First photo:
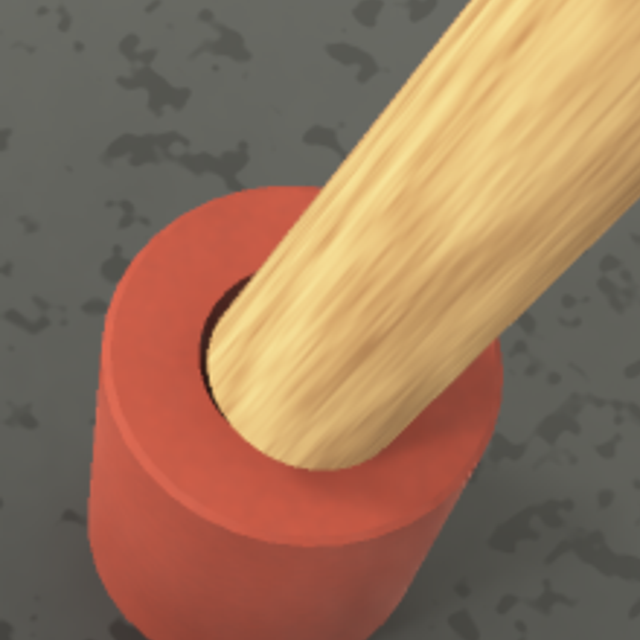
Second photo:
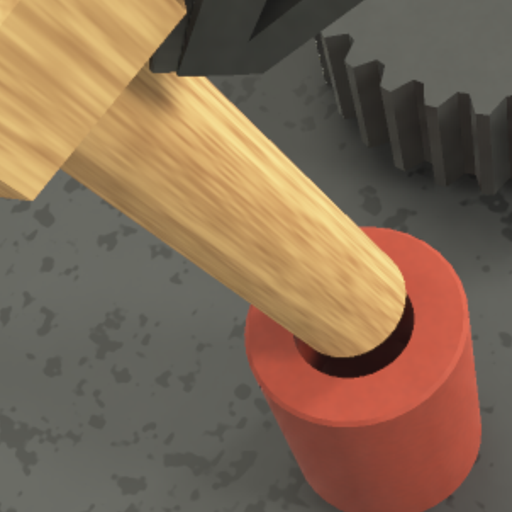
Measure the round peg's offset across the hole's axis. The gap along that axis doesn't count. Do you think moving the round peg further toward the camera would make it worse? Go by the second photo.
No

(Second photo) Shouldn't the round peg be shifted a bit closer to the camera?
Yes

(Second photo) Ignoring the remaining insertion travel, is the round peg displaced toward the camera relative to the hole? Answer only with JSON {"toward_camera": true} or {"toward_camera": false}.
{"toward_camera": false}

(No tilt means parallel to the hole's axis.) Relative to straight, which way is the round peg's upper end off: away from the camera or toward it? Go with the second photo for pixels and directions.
Its upper end is off toward the camera.

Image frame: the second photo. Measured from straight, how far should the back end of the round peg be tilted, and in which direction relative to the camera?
4°, away from the camera

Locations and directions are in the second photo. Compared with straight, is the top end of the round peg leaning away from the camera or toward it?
Toward

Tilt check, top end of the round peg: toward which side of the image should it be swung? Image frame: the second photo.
Right

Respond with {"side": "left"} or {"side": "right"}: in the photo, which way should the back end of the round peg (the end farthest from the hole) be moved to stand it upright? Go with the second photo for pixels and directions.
{"side": "right"}

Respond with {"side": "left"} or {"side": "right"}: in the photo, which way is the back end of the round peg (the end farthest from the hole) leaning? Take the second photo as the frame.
{"side": "left"}
